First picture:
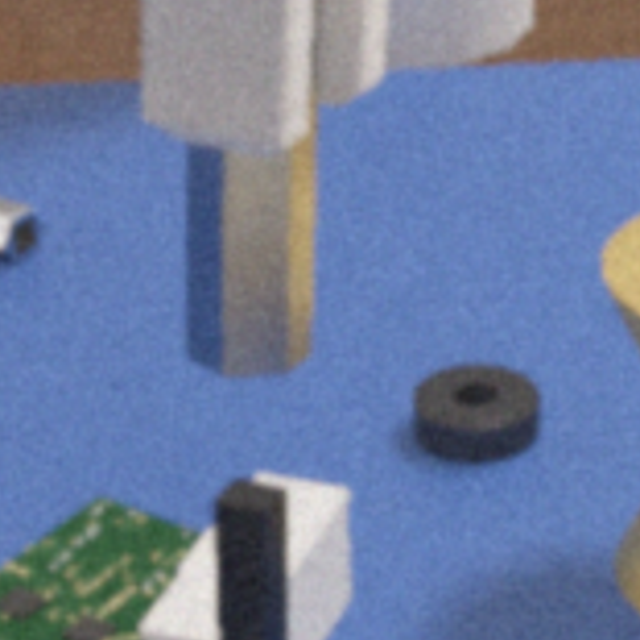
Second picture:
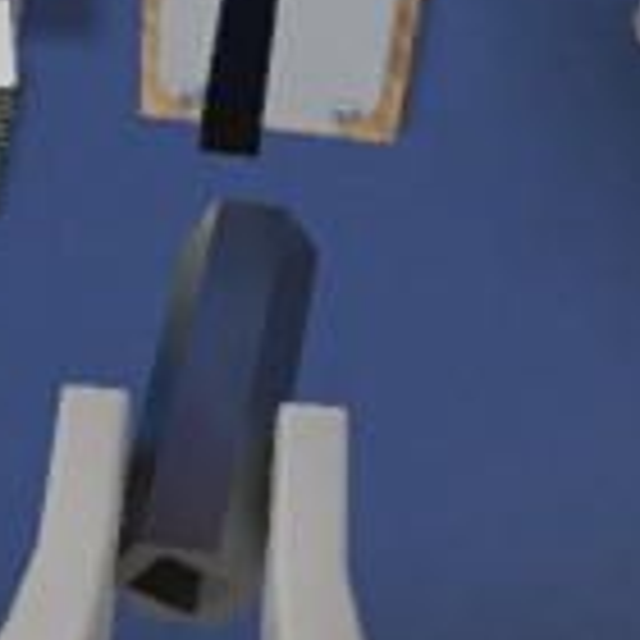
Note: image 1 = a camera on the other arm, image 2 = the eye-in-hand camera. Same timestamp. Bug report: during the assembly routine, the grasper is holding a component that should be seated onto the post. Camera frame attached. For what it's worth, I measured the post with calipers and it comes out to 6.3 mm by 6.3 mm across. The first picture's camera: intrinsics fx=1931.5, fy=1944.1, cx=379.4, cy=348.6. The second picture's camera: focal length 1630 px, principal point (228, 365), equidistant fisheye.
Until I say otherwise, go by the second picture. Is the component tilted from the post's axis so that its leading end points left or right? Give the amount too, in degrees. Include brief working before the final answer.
Leading end at (252, 242)
30 mm back along its center line: (199, 493)
If it were straight, that would be at (220, 496)
The difference has a component of 22.0 px left
At about 11.81 px/mm, that's 22.0 / 11.81 = 1.9 mm
Its rear end leans asin(1.9 / 30) = 4° that way, so its leading end points right
Answer: Right, 4°
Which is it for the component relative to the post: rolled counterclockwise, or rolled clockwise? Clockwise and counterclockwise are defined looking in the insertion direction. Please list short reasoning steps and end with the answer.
Across its leading end, its midline runs from (203, 215) to (301, 268)
Matched to the post, that would run from (195, 233) to (309, 251)
So it's rolled about 27° clockwise
Answer: Clockwise
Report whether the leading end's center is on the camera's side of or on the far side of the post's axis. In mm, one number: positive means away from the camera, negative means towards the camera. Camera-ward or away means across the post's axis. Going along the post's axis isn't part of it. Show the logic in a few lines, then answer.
The second picture: leading end at (252, 242), post at (230, 133)
The first picture: leading end at (249, 359), post at (250, 493)
Let g be the gap along the axis, d the offset away from the second picture's camera, and s the offset to the right in the second picture
s ≈ 3.6 mm
In the second picture it looks 10.1 mm out along the axis: 0.67 g + 0.74 d - 0.01 s = 10.1
In the first picture it looks 0.2 mm across the axis (right is positive): -0.87 d - 0.48 s = 0.2
Solving: g = 17.6 mm, d = -2.2 mm
Answer: -2.2
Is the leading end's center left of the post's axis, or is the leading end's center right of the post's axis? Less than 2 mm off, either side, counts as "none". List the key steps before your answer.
Leading end at (252, 242), post at (230, 133)
Gap along the axis ≈ 17.5 mm
Pushed straight on, it lands at (267, 122)
Its miss has a component of 34.9 px right
Scale that way ≈ 9.59 px/mm
Offset = 34.9 / 9.59 = 3.6 mm
Answer: Right
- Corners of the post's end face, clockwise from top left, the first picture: (210, 500), (237, 476), (289, 487), (263, 511)
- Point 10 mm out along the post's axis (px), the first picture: (248, 408)
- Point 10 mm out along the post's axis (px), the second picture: (221, 199)
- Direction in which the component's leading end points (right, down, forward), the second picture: [0.16, -0.76, 0.63]
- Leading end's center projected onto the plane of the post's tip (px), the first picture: (252, 512)
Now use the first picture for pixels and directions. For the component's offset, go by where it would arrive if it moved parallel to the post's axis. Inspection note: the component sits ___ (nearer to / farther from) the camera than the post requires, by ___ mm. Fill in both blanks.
Nearer to, 4.3 mm
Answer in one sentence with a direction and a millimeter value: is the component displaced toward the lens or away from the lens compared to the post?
It is displaced 4.3 mm toward the lens.
